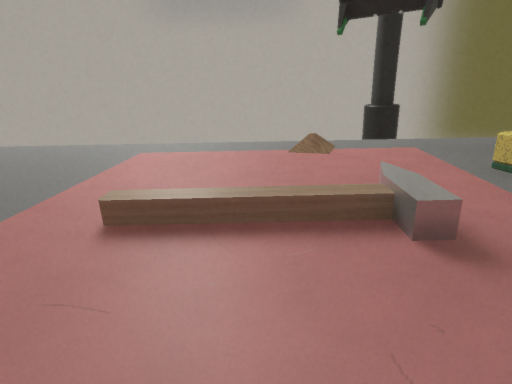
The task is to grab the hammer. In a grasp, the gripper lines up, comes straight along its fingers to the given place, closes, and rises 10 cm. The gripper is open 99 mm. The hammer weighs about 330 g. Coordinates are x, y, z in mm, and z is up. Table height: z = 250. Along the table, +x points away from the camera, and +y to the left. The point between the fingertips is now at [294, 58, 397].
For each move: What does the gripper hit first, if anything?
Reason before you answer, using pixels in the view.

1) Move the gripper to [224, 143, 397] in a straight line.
Path of the gripper's tip: [378, 28] to [324, 21]
Height above the table: 147 mm to 147 mm
Nothing is in the way.
Answer: Nothing
